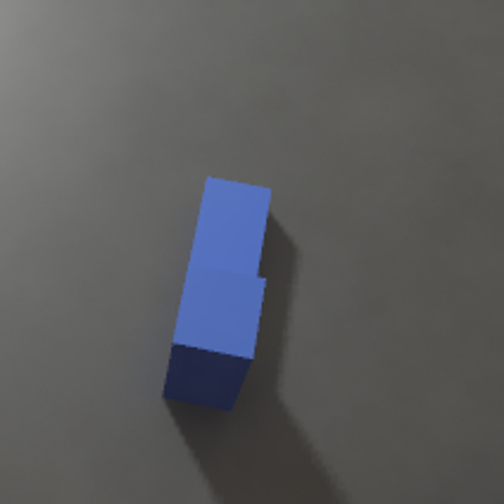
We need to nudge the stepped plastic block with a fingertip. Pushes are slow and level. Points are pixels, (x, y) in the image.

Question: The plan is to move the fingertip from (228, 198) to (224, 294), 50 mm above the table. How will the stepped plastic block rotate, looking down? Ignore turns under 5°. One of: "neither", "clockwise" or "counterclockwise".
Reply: neither
